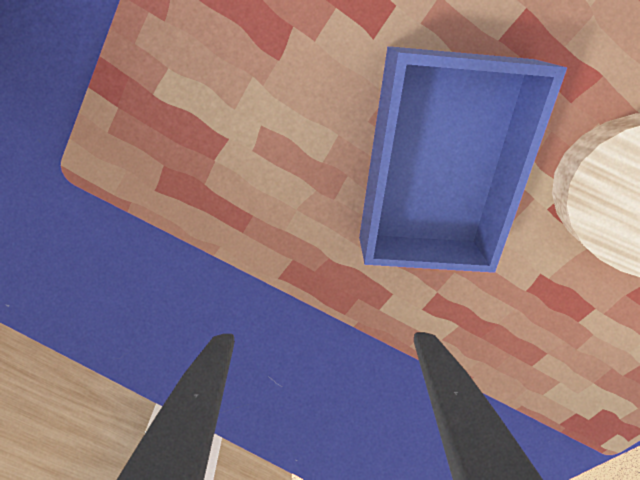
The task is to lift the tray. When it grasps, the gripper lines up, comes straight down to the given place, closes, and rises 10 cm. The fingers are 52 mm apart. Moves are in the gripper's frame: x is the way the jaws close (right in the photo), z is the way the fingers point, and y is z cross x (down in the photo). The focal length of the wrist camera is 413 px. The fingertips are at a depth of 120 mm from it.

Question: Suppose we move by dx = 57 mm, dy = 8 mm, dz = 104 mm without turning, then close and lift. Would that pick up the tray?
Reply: No.

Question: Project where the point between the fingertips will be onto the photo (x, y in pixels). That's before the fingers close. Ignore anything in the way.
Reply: (428, 208)
